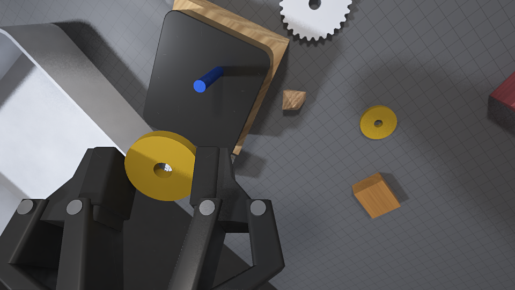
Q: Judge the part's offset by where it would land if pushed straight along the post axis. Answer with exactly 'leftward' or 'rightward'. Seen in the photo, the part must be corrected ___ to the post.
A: leftward

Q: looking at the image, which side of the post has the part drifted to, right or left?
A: right

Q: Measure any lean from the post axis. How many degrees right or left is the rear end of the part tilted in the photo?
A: 7° right.

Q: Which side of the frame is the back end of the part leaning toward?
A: Right

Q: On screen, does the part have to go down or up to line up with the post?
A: Up

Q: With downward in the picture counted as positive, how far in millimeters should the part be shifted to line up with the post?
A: -18 mm

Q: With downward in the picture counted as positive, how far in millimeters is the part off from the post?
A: +18 mm
